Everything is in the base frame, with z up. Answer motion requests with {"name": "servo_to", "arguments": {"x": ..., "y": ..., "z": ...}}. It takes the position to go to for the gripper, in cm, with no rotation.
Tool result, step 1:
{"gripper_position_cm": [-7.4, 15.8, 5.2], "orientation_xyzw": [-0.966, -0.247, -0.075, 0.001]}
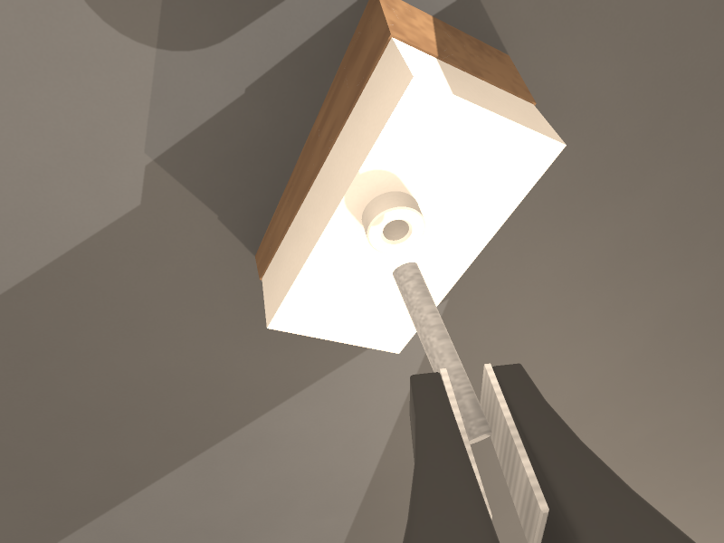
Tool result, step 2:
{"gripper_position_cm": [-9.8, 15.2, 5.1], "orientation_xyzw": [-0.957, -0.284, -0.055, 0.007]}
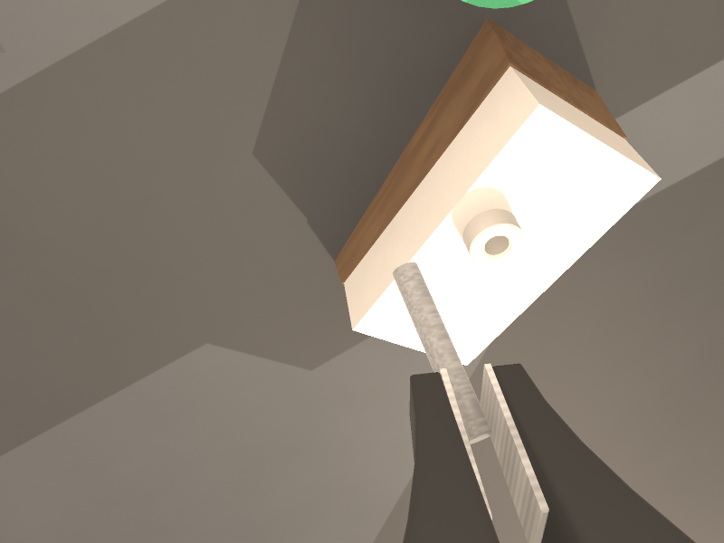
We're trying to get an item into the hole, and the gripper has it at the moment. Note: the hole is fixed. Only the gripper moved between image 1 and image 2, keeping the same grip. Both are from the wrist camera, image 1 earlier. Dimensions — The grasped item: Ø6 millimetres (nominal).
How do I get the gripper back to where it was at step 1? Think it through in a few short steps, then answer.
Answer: Now at [-9.8, 15.2, 5.1]
Move by [2.4, 0.6, 0.1]
x: -9.8 + 2.4 = -7.4
y: 15.2 + 0.6 = 15.8
z: 5.1 + 0.1 = 5.2
So: {"name": "servo_to", "arguments": {"x": -7.4, "y": 15.8, "z": 5.2}}
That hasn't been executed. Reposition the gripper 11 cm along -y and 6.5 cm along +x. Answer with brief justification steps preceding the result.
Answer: Now at [-9.8, 15.2, 5.1]
Move by [6.5, -11.0, 0.0]
x: -9.8 + 6.5 = -3.3
y: 15.2 - 11.0 = 4.2
z: 5.1 + 0.0 = 5.1
So: {"name": "servo_to", "arguments": {"x": -3.3, "y": 4.2, "z": 5.1}}
